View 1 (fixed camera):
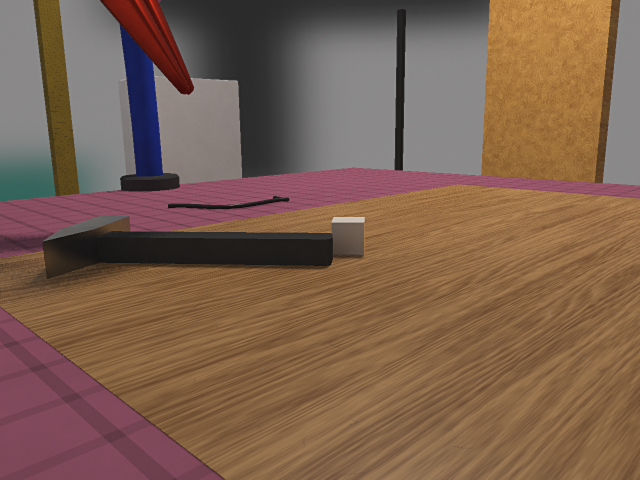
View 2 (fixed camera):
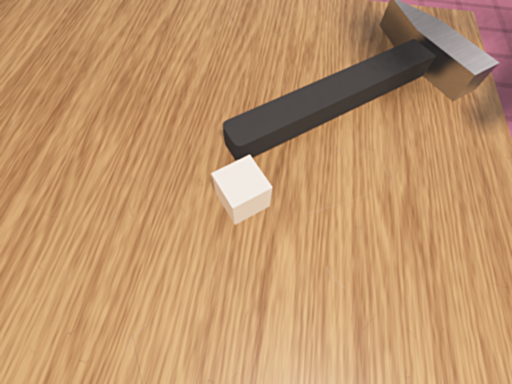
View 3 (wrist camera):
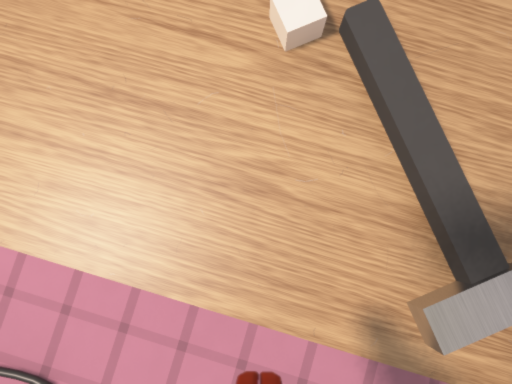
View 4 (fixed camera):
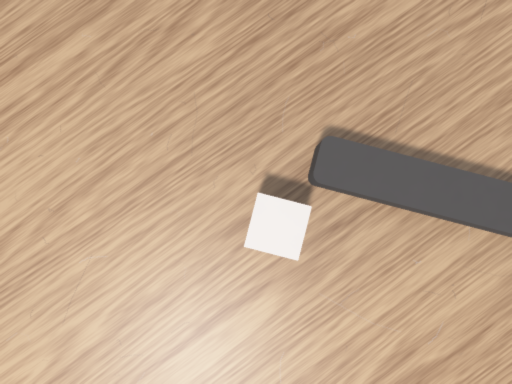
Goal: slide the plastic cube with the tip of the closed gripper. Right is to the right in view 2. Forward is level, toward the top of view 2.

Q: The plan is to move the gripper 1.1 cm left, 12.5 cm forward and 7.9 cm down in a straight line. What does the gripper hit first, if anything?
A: Nothing
